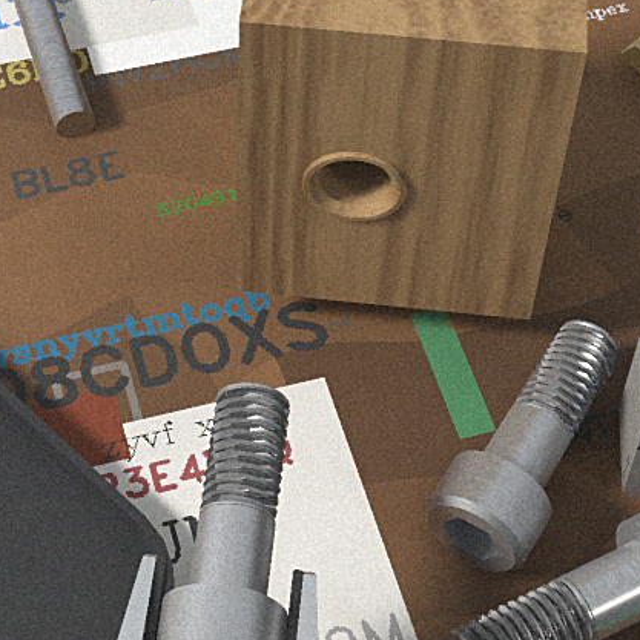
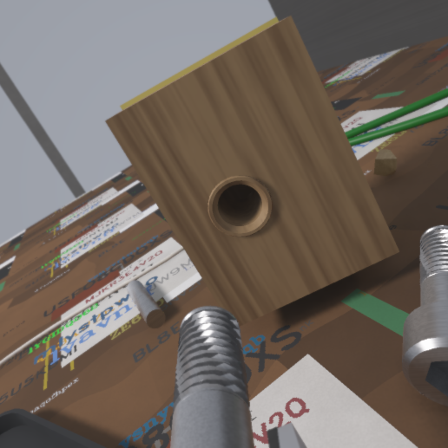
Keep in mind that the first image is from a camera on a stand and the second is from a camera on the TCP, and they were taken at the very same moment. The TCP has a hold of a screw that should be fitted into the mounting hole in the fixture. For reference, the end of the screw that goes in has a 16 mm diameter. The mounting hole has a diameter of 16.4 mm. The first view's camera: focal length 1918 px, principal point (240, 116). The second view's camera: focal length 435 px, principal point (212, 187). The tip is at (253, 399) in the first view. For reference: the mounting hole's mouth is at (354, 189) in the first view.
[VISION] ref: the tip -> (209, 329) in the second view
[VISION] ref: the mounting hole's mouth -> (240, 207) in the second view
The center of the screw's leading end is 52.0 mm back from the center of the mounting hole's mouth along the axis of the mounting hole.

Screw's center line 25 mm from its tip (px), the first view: (238, 508)
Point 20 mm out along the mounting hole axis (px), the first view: (347, 261)
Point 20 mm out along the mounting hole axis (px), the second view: (244, 228)
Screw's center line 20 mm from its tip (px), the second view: (211, 389)
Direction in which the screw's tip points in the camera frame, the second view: [-0.02, -0.34, 0.94]
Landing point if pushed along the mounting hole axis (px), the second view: (210, 245)
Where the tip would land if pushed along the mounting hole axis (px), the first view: (278, 204)

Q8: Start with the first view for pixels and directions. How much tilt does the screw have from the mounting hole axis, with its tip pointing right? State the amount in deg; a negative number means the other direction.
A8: 0

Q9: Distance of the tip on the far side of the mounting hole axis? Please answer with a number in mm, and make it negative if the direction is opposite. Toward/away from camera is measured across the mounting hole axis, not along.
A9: 8.6

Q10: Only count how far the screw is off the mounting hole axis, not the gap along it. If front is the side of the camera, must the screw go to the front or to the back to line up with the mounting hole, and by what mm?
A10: To the front, 8.6 mm.

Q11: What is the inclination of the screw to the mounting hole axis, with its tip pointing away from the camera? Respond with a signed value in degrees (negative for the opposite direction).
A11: -3

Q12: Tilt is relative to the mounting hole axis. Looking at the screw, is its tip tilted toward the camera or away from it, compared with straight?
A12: toward
